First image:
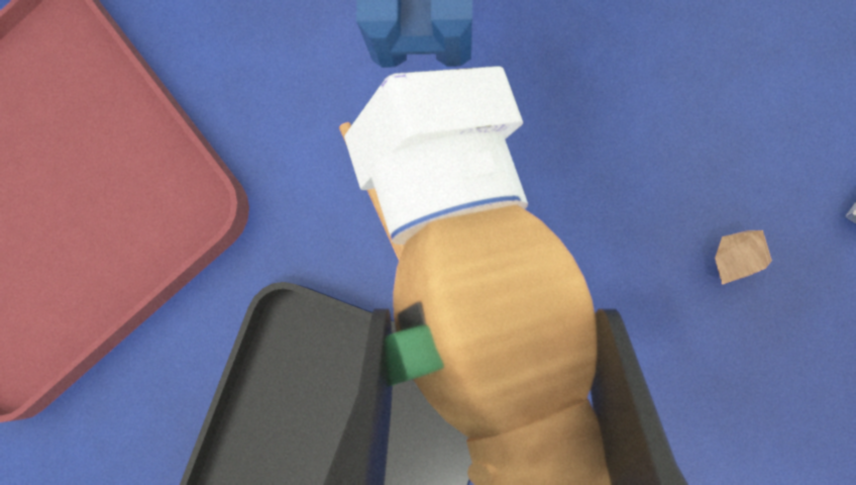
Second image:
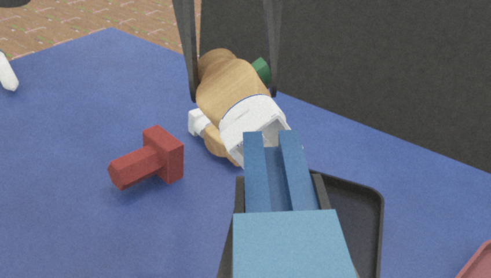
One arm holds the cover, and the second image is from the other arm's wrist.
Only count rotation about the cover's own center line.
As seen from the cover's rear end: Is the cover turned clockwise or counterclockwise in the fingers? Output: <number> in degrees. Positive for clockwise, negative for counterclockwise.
27.9
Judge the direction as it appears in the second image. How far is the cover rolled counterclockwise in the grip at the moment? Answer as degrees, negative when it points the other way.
27.9
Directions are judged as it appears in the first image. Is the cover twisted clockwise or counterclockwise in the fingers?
Clockwise
